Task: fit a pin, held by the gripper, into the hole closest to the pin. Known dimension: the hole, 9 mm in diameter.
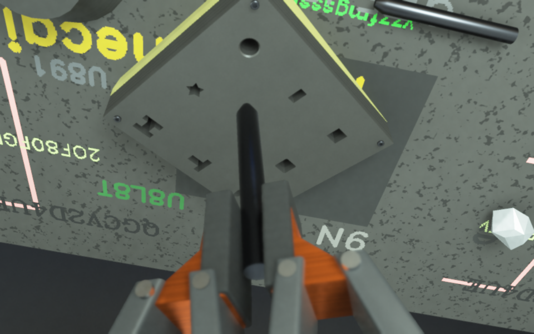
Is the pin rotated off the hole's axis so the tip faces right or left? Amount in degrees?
Left, 3 deg
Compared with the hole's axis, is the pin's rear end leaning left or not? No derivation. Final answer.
No
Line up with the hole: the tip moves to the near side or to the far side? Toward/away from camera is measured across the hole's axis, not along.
Far side
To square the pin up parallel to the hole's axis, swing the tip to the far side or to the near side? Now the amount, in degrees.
Near side, 1 deg
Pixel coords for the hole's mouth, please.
(249, 47)
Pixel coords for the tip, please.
(246, 107)
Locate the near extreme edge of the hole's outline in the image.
(249, 39)
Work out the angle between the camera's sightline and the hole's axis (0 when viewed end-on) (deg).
31 deg
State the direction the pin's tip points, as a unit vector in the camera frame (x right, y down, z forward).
[-0.08, -0.71, 0.70]
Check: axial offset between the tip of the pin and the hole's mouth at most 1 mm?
No
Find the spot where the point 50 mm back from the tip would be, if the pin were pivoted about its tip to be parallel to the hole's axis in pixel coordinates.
(245, 208)
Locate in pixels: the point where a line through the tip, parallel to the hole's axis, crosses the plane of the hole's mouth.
(247, 42)
